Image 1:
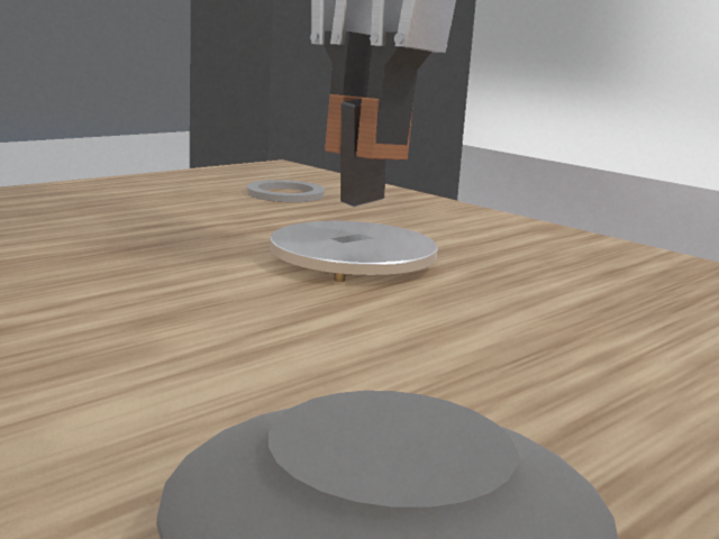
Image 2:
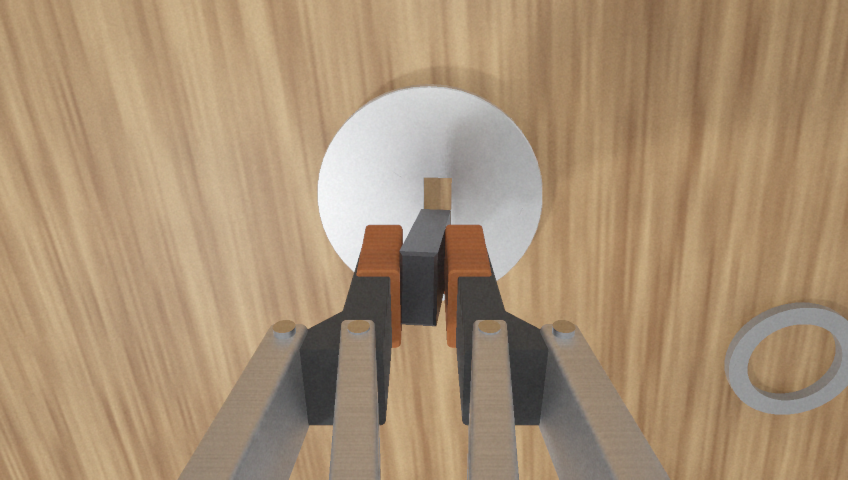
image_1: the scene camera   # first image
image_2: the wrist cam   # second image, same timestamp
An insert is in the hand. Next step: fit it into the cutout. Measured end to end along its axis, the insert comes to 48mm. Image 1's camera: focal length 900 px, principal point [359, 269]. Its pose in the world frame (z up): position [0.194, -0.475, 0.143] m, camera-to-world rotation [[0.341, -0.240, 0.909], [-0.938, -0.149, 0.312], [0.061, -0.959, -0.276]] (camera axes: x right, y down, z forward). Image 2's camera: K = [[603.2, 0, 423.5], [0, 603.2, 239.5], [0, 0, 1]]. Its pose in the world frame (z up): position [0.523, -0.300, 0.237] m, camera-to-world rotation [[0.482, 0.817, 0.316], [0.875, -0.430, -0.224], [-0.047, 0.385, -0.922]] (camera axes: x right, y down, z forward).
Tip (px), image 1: [362, 201]
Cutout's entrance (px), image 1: [352, 238]
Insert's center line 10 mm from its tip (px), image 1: [363, 180]
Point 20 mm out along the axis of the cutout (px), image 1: [354, 196]
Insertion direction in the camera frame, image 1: [-0.06, 0.96, 0.28]
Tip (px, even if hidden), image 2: [435, 238]
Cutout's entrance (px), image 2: [437, 205]
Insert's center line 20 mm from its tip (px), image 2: [429, 256]
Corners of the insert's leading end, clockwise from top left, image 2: [423, 210], [448, 211], [447, 265], [423, 264]
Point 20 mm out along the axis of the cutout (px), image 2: [435, 226]
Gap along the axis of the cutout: 17.4 mm
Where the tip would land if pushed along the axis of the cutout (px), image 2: [437, 219]
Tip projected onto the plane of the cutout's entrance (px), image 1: [360, 237]

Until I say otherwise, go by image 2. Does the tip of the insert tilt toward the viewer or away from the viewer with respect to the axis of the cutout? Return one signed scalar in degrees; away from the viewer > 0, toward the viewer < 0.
6

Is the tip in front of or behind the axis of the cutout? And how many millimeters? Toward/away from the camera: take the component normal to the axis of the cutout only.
5.2 mm behind

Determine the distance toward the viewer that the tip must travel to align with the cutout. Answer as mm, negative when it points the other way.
5.2

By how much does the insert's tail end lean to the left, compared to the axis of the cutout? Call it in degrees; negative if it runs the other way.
4

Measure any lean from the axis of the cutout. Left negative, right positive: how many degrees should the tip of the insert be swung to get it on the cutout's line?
-4°
